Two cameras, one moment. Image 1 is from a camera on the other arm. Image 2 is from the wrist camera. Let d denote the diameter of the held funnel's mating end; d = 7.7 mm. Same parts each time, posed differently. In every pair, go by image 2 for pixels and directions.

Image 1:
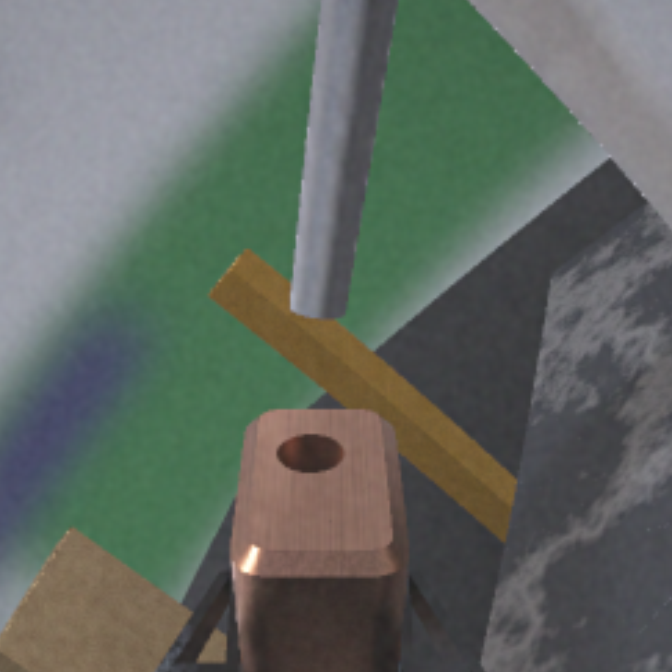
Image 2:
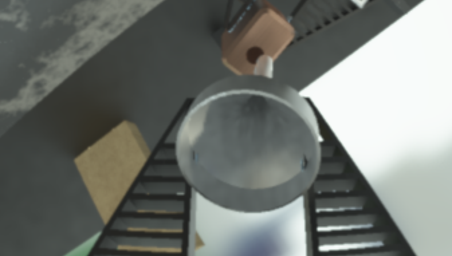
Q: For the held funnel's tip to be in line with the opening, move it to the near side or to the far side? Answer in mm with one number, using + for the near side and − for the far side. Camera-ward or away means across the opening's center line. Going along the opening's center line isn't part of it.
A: -3
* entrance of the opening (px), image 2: [255, 55]
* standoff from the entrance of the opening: 22 mm

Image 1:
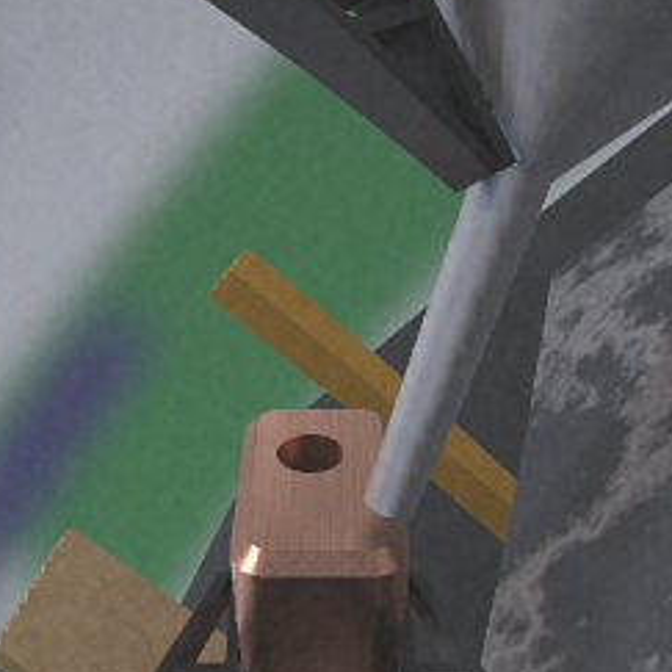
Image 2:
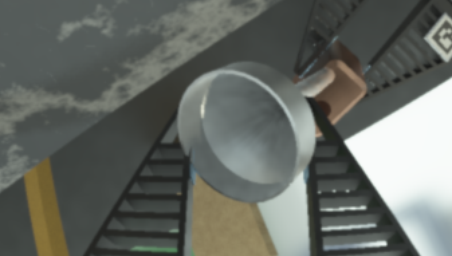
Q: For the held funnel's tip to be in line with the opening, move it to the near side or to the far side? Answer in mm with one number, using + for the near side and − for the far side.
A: -16
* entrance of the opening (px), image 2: [320, 110]
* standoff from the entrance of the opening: 2 mm
